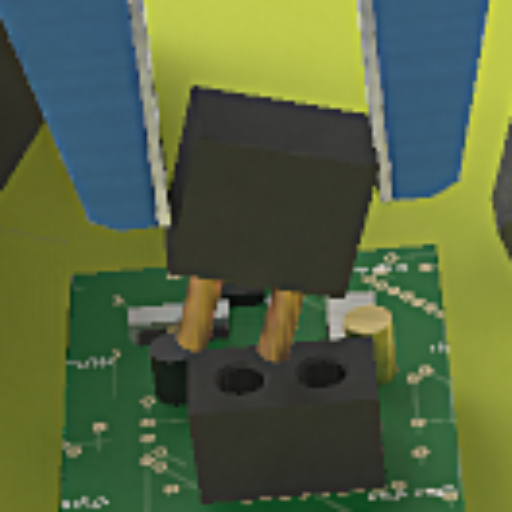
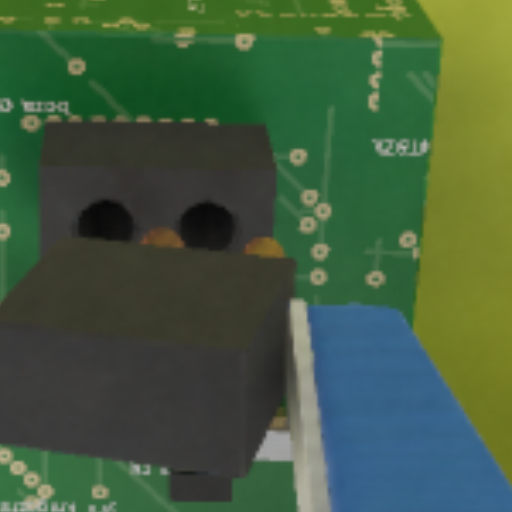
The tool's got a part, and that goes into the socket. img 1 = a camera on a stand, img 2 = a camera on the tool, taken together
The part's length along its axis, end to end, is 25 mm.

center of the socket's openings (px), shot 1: [281, 374]
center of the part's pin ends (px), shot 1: [233, 346]
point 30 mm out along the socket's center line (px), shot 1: [248, 106]
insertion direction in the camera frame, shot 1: [0.04, 0.72, 0.69]
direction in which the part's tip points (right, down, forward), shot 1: [-0.26, 0.71, 0.66]
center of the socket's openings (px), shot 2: [156, 229]
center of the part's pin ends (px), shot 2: [213, 251]
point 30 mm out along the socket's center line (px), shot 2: [164, 419]
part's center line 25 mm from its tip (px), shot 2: [113, 398]
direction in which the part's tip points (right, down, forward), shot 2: [0.30, -0.37, 0.88]
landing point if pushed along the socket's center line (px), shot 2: [211, 232]
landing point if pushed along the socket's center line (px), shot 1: [237, 377]
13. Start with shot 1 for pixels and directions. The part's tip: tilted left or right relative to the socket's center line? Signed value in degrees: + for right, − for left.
-17
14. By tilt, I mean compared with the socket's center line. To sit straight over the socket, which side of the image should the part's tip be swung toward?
Right
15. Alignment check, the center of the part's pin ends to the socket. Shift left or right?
right
